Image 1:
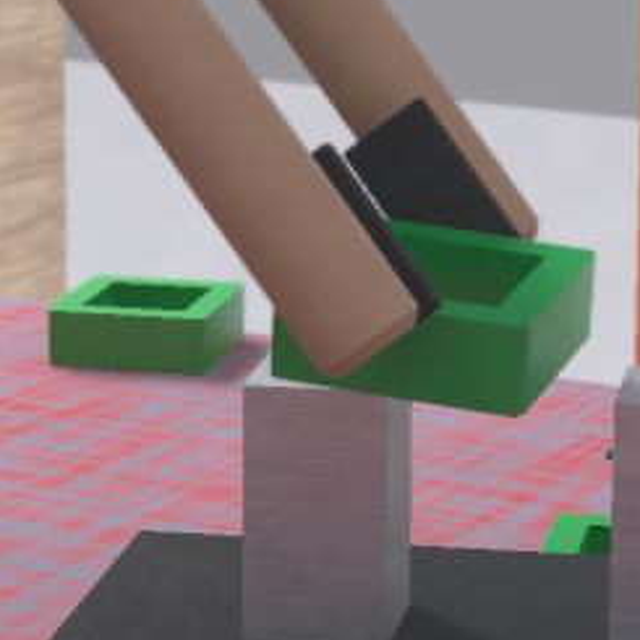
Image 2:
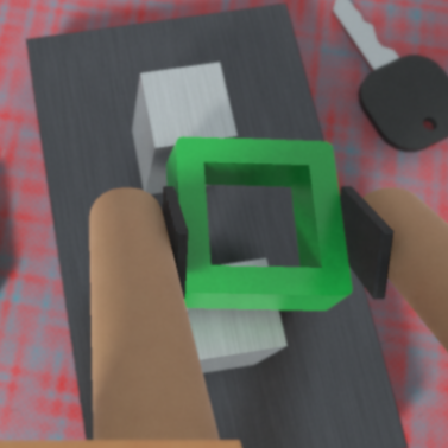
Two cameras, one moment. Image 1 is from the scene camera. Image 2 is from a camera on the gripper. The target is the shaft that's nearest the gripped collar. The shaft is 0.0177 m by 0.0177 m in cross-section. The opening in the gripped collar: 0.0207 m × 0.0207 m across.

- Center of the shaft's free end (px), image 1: [329, 370]
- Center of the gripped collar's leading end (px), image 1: [434, 356]
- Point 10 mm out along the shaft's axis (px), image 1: [329, 290]
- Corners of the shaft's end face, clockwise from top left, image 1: [273, 348], [412, 355], [388, 392], [242, 384]
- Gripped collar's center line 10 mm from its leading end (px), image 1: [438, 277]
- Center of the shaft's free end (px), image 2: [232, 308]
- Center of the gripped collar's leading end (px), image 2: [245, 233]
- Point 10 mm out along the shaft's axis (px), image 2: [241, 298]
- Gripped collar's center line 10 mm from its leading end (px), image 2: [259, 215]
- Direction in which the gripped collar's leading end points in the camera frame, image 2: [-0.08, 0.40, 0.91]
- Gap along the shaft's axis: 4 mm
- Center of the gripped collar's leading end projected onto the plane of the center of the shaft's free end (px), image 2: [242, 238]
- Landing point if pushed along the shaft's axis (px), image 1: [433, 385]
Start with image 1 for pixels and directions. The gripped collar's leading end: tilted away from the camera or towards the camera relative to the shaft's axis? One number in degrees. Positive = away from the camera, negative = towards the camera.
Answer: 6
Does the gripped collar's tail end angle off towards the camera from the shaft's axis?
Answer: Yes
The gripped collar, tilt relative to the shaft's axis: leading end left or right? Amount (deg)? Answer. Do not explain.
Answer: Left, 2°
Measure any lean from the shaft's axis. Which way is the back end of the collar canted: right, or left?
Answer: It's canted right.
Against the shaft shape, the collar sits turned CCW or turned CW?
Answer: CW
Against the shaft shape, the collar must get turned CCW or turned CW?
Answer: CCW
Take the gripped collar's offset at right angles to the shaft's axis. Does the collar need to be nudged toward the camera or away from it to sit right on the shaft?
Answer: Away from it
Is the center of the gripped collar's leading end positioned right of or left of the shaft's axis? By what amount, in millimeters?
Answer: Right, 13 mm
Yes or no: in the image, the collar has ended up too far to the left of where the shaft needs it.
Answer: No
